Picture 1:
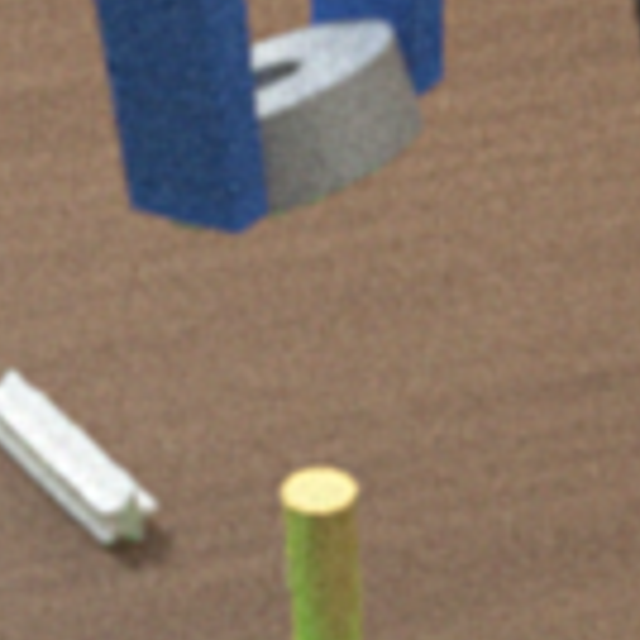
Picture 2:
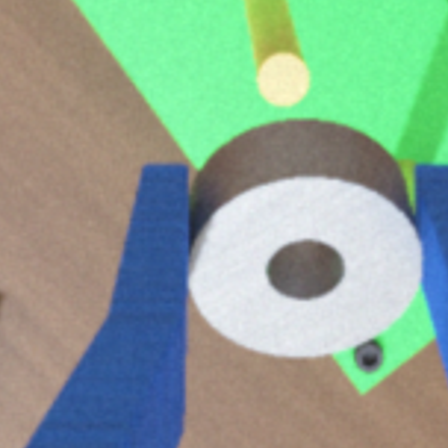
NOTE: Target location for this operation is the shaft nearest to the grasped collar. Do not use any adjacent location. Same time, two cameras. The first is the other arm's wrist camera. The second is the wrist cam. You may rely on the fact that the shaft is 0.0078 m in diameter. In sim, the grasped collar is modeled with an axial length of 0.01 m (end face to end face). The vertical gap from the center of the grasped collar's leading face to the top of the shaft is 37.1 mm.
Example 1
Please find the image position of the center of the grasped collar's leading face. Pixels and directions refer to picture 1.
(294, 169)
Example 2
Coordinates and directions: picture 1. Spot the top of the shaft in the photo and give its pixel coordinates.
(319, 490)
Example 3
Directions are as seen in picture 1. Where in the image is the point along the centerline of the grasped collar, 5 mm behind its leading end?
(276, 122)
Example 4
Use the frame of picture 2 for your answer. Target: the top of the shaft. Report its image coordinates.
(283, 79)
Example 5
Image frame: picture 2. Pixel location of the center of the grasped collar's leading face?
(298, 203)
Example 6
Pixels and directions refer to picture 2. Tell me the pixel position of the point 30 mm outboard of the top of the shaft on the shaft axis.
(303, 166)
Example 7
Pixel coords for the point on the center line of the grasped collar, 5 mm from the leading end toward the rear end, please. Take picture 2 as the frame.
(302, 237)
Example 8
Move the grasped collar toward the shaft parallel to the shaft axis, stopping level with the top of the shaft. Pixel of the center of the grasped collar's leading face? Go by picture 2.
(274, 88)
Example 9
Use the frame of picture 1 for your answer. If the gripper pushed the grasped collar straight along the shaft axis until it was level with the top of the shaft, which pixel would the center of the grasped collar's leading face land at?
(315, 480)
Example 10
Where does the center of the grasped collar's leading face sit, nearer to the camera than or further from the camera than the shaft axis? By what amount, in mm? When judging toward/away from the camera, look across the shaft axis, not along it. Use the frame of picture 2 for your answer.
1.0 mm further
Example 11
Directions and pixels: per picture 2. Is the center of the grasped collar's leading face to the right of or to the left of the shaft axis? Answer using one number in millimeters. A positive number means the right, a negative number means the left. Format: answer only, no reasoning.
-1.7
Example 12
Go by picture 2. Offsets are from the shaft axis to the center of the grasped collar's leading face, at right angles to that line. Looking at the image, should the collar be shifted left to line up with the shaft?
No
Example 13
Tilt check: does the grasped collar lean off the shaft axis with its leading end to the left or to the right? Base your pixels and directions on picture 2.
right
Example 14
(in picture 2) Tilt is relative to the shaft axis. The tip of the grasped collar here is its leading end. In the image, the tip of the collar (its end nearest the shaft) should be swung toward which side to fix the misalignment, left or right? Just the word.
left
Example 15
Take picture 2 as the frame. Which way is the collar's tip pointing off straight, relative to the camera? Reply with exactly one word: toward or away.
toward
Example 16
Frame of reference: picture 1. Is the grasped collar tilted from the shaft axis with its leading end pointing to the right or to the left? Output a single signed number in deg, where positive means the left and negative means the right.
-18
